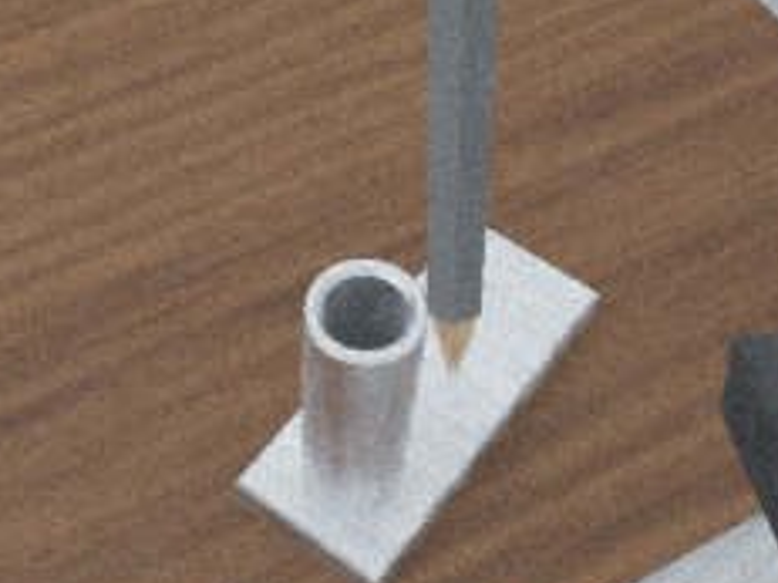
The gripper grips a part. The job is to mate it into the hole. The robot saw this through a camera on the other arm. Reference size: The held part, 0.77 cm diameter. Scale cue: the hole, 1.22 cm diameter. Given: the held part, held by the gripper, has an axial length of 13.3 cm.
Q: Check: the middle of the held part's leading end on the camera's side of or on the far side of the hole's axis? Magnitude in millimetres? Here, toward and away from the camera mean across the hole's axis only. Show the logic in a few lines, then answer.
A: Leading end at (452, 379), hole at (366, 309)
Gap along the axis ≈ 0.2 mm
Pushed straight in, it lands at (452, 380)
Its miss has a component of 58.4 px towards the camera
Scale that way ≈ 6.33 px/mm
Offset = 58.4 / 6.33 = 9.2 mm
Answer: 9.2 mm to the camera's side
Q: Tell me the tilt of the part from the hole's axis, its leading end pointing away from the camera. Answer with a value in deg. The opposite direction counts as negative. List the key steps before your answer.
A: Leading end at (452, 379)
50 mm back along its center line: (461, 92)
If it were straight, that would be at (502, 132)
The difference has a component of 37.6 px away from the camera
At about 7.4 px/mm, that's 37.6 / 7.4 = 5.1 mm
Its tail end leans asin(5.1 / 50) = 6° that way, so its leading end points towards the camera
Answer: -6
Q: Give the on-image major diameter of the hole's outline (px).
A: 89
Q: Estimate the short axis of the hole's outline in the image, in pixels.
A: 74
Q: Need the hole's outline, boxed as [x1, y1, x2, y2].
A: [321, 272, 410, 347]
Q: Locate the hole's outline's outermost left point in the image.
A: (322, 302)
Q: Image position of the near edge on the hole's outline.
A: (359, 346)
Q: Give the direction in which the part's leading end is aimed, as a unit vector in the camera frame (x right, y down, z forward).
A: [0.04, 0.64, 0.77]
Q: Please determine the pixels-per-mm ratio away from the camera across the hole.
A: 6.1
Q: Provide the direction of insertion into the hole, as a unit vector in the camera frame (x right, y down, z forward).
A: [-0.03, 0.54, 0.84]
